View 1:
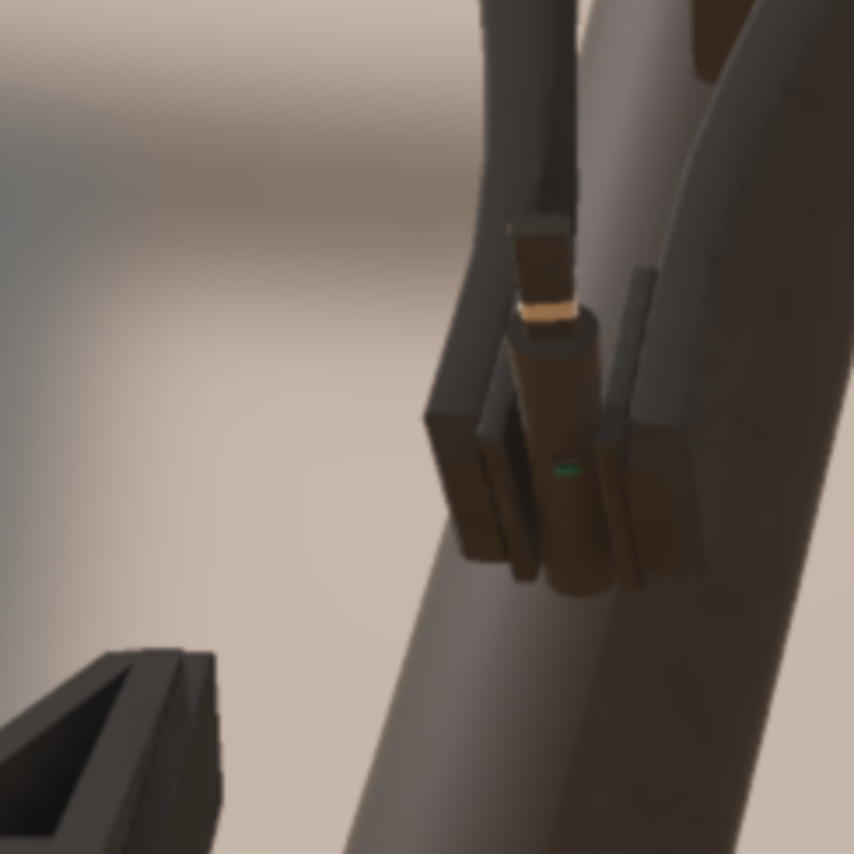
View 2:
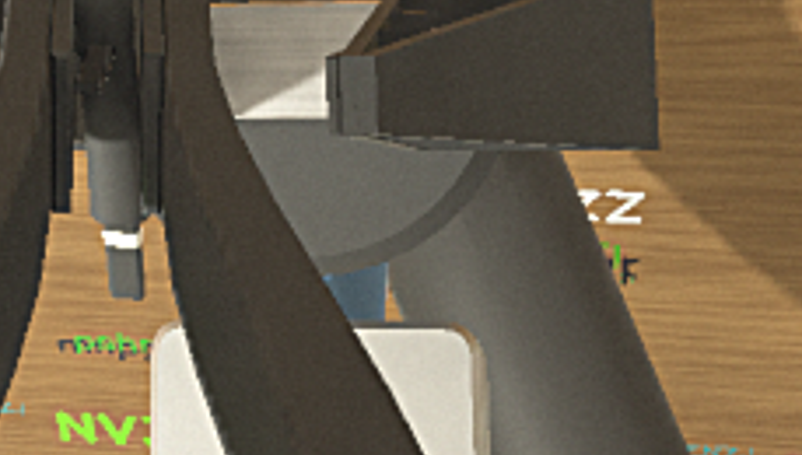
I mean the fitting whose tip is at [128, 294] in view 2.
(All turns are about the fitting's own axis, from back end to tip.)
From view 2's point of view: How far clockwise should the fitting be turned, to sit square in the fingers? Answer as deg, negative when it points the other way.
-11

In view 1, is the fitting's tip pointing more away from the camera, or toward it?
Toward
